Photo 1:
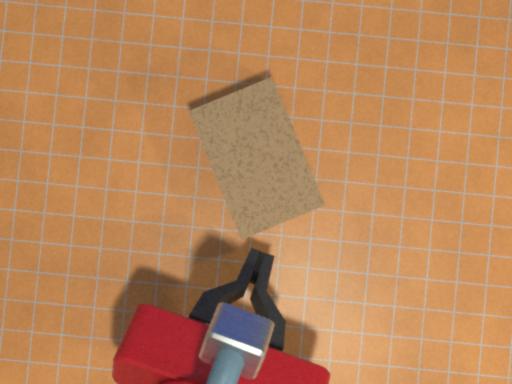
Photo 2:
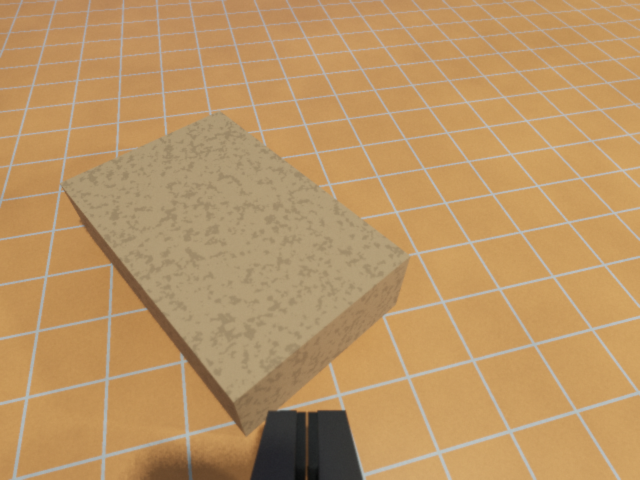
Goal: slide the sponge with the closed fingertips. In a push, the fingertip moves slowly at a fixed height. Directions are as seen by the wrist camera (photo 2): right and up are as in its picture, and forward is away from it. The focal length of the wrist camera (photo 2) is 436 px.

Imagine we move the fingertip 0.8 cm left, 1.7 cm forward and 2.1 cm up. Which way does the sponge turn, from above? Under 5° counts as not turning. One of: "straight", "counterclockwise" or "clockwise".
straight

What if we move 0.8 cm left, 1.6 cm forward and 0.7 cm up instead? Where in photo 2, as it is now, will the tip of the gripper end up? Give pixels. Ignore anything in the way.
(274, 388)
